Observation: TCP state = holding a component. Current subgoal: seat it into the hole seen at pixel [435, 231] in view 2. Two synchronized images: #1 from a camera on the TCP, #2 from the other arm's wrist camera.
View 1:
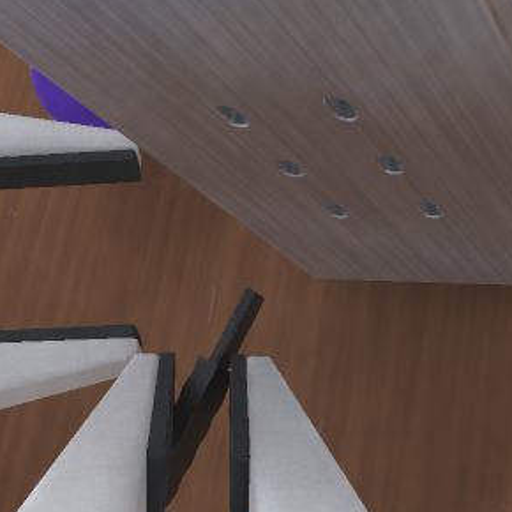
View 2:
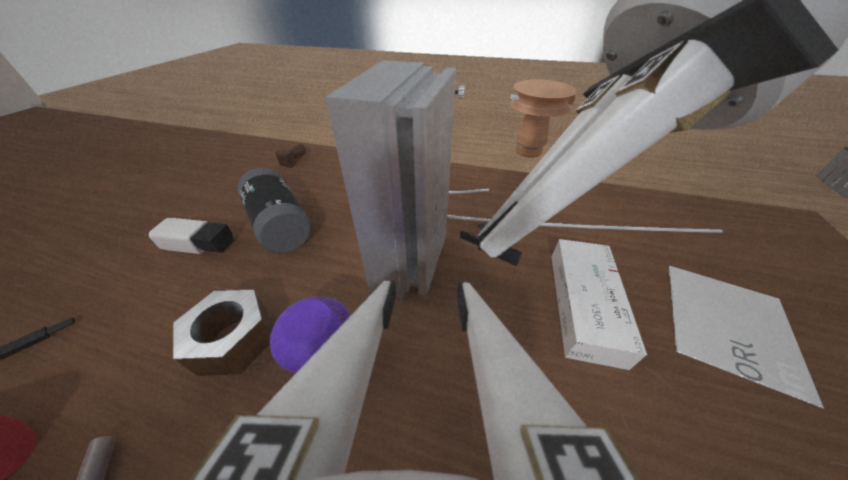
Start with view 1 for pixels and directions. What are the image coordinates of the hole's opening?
(335, 211)

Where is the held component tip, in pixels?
(255, 292)

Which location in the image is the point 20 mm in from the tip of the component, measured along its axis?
(188, 423)

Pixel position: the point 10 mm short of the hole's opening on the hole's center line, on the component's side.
(325, 276)

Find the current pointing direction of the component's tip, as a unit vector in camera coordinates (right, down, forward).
[0.47, -0.88, 0.11]

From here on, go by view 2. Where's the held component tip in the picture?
(460, 233)

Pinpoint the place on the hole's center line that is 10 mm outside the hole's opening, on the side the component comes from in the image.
(452, 234)

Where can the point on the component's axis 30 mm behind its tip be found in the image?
(516, 258)

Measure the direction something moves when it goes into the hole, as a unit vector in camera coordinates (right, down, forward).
[-0.96, -0.18, 0.20]

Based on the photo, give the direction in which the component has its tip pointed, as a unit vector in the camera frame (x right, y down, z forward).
[-0.81, -0.39, 0.43]

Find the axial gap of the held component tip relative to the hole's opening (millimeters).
14.9 mm

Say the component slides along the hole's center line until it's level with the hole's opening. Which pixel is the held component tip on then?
(432, 228)

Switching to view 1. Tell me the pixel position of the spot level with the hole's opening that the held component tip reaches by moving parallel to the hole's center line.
(272, 192)

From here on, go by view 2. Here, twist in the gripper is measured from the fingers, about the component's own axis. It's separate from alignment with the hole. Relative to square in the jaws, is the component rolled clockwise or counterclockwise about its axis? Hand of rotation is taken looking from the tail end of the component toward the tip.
counterclockwise

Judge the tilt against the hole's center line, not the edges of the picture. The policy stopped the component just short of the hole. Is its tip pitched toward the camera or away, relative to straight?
Its tip is pitched away from the camera.

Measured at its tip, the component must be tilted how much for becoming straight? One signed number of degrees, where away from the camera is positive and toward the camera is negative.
-15°

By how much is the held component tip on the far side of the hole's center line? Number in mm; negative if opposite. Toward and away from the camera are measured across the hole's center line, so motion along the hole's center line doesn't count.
-9.9

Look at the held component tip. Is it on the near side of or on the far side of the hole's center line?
near side

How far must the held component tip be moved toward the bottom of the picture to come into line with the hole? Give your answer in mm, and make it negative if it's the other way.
1.1

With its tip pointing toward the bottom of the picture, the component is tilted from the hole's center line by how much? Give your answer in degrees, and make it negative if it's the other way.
-13

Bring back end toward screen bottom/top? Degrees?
Toward screen top, 13°
